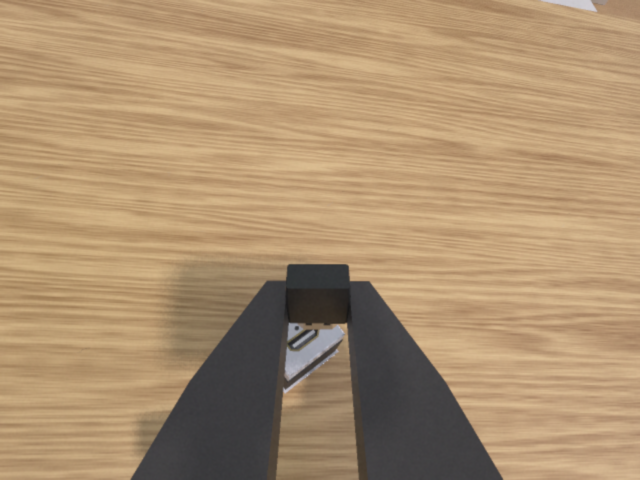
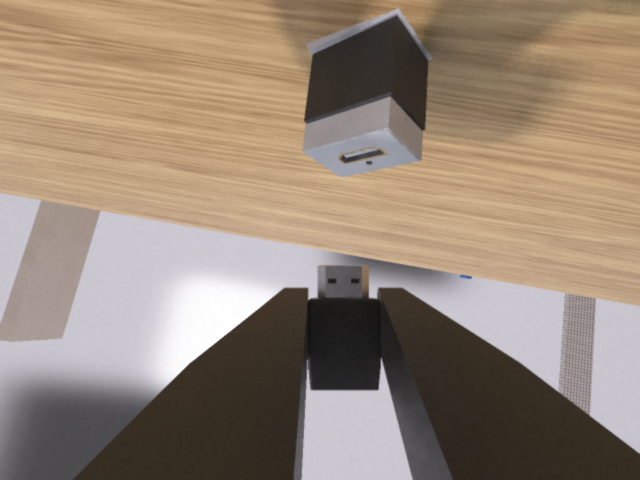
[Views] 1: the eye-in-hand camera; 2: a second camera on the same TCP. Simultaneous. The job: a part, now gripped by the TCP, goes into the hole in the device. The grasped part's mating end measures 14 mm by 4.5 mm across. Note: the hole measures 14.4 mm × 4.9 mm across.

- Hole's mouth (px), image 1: (304, 338)
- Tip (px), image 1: (317, 323)
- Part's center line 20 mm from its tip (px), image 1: (318, 296)
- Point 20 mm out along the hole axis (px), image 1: (308, 325)
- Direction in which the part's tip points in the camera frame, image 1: [-0.01, 0.58, 0.81]
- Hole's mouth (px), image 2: (360, 155)
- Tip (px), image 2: (343, 265)
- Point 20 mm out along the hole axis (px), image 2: (354, 217)
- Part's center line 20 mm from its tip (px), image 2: (343, 339)
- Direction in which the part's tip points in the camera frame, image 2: [0.00, -0.99, 0.10]
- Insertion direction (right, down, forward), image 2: [0.11, -0.96, 0.25]
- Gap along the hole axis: 35.2 mm
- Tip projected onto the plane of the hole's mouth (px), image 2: (353, 149)
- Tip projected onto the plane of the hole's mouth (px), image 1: (309, 345)

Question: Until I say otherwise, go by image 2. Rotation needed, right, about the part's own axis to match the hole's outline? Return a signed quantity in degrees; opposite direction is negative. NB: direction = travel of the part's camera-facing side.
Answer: -38

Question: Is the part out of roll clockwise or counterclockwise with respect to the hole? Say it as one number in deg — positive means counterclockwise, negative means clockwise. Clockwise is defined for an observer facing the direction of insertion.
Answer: -38

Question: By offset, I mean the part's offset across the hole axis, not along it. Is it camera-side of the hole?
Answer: Yes.

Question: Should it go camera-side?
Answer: No.

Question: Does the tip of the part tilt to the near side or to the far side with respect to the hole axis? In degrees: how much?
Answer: 9 degrees to the near side

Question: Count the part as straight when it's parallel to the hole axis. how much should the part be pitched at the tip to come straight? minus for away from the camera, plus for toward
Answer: -9°

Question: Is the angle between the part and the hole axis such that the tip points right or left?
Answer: Left

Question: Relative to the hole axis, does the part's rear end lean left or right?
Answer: Right

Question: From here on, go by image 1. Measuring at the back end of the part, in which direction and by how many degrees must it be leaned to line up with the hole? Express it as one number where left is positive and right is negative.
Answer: -6°
